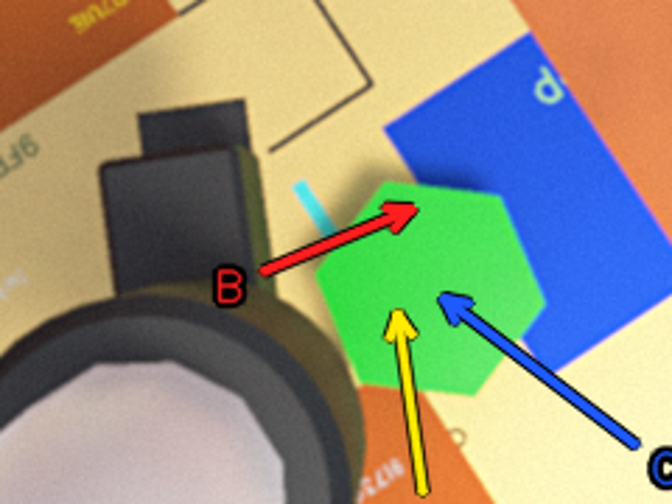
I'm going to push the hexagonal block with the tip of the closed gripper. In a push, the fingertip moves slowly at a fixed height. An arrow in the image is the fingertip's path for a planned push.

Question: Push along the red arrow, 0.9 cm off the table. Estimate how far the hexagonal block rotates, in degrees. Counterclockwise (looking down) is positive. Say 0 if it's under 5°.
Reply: -37
